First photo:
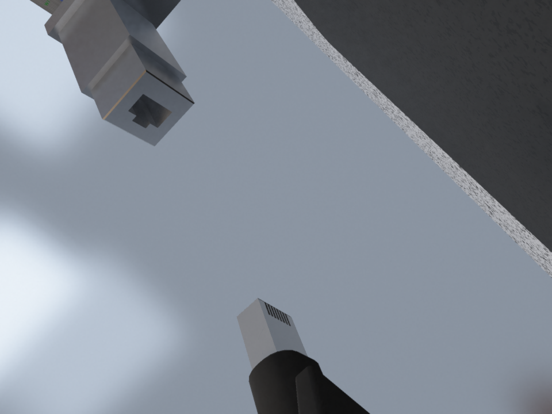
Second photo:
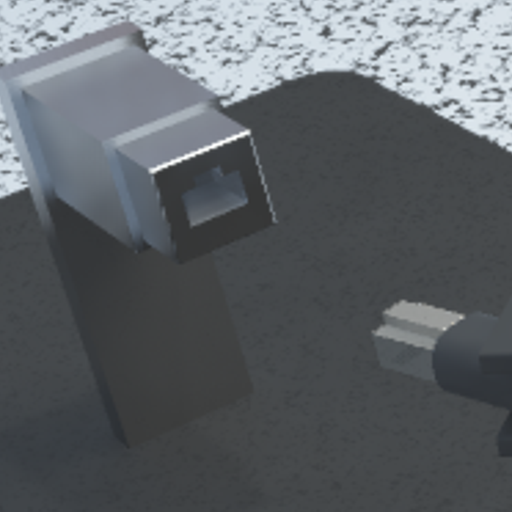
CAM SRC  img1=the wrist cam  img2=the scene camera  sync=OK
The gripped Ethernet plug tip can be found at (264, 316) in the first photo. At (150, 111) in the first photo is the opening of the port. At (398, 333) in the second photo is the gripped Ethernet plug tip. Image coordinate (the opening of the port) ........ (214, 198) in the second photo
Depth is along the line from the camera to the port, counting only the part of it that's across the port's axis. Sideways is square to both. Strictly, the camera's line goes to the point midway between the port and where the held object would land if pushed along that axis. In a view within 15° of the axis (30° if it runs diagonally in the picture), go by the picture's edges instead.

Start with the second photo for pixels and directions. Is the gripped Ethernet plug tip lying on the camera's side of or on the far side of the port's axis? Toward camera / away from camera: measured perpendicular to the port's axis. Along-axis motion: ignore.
Camera's side
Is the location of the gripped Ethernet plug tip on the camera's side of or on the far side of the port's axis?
Camera's side
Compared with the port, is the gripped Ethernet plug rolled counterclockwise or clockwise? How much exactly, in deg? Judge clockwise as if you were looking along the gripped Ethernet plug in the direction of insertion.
Clockwise, 0.9 deg
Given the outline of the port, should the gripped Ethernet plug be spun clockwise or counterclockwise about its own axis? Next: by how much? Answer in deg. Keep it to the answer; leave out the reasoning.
Counterclockwise, 0.9 deg
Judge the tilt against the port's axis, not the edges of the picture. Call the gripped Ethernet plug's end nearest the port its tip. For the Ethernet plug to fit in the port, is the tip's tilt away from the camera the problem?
No
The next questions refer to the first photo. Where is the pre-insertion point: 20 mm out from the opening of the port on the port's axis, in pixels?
(171, 150)
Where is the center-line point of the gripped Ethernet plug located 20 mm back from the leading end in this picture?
(291, 393)
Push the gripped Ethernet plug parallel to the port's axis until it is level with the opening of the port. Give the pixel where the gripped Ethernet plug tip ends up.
(157, 115)
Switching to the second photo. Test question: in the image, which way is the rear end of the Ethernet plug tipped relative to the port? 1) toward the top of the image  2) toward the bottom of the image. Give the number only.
1
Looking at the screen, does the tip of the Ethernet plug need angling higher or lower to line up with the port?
Higher
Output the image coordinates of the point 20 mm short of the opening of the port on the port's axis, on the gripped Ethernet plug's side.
(262, 229)
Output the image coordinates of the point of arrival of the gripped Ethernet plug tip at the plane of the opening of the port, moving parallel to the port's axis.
(200, 203)
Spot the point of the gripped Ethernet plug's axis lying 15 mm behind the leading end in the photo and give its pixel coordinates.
(461, 351)
